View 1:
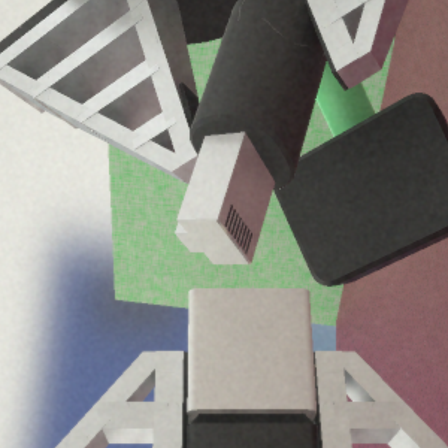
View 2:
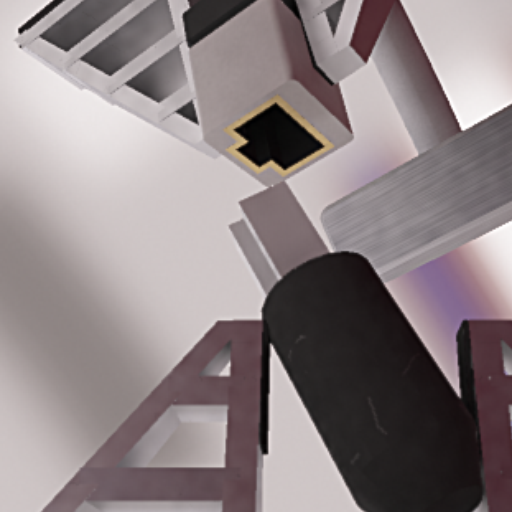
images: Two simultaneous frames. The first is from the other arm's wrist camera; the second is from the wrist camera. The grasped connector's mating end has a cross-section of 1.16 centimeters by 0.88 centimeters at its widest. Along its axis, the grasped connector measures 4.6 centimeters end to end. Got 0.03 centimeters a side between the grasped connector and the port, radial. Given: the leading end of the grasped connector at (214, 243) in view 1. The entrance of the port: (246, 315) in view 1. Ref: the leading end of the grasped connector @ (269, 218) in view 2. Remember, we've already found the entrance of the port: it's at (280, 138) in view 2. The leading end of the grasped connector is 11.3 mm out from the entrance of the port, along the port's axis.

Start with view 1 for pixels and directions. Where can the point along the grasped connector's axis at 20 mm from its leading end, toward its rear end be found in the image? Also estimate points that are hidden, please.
(249, 131)
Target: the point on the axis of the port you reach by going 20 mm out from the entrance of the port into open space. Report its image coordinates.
(243, 191)
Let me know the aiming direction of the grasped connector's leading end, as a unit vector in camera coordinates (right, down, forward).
[-0.27, 0.90, -0.34]
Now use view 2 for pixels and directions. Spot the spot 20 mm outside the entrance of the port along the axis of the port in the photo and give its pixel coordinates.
(308, 260)
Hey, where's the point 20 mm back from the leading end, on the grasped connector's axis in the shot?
(335, 330)
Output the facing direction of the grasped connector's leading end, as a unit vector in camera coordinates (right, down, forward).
[-0.43, -0.73, 0.53]
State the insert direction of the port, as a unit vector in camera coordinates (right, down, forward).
[-0.20, -0.87, 0.46]
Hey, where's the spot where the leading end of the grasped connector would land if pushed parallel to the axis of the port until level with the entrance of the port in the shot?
(255, 153)
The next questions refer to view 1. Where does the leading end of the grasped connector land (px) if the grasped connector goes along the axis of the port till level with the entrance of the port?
(215, 315)
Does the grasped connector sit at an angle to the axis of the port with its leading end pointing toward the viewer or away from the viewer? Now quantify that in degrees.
1° away
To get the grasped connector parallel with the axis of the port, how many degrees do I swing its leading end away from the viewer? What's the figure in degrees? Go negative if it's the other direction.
-1
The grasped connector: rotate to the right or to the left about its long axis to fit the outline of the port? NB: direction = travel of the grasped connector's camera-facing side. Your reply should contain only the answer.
Right
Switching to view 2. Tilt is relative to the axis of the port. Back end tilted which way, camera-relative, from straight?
Toward the camera.
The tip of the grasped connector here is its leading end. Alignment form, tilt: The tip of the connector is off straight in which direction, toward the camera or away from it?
The tip is off straight by 6° away from the camera.
